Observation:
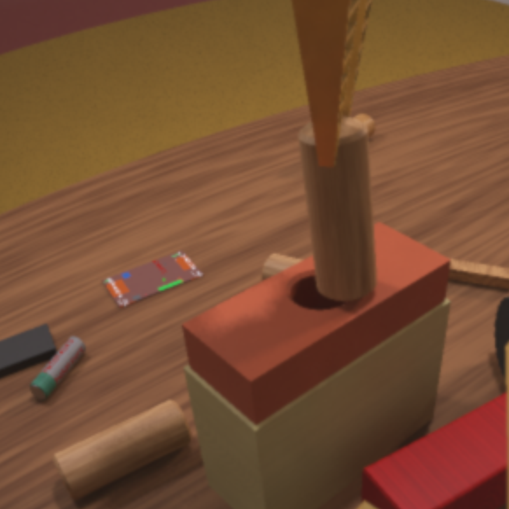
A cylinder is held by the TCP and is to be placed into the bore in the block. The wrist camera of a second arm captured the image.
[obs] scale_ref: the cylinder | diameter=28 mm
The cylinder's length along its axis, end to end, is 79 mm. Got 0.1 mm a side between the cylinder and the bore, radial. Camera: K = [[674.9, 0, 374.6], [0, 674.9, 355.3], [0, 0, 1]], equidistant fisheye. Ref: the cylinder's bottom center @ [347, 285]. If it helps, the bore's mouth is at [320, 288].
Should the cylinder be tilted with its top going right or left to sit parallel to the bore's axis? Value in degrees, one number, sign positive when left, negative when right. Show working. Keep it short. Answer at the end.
Bottom at [347, 285]
50 mm back along its center line: [338, 189]
If it were straight, that would be at [349, 189]
The difference has a component of 11.7 px left
At about 2.38 px/mm, that's 11.7 / 2.38 = 4.9 mm
Its top leans asin(4.9 / 50) = 6° that way, so its bottom points right
=> -6
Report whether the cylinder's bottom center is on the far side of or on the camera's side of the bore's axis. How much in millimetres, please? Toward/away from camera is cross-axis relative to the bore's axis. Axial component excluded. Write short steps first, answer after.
Bottom at [347, 285], bore at [320, 288]
Gap along the axis ≈ 2.3 mm
Pushed straight in, it lands at [347, 289]
Its miss has a component of 0.8 px towards the camera
Scale that way ≈ 1.28 px/mm
Offset = 0.8 / 1.28 = 0.6 mm
=> 0.6 mm to the camera's side
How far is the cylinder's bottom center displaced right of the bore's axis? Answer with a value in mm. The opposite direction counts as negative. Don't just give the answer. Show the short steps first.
Bottom at [347, 285], bore at [320, 288]
Gap along the axis ≈ 2.3 mm
Pushed straight in, it lands at [347, 289]
Its miss has a component of 27.0 px right
Scale that way ≈ 2.15 px/mm
Offset = 27.0 / 2.15 = 12.6 mm
=> 12.6
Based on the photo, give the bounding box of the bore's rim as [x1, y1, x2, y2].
[289, 271, 350, 307]
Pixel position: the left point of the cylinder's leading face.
[321, 287]
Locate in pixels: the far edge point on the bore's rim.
[320, 271]
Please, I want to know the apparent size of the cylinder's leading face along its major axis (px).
52
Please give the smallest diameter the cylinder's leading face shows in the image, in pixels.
30
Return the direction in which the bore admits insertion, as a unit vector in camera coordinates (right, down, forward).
[-0.05, 0.74, 0.67]
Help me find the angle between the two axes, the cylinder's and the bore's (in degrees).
6
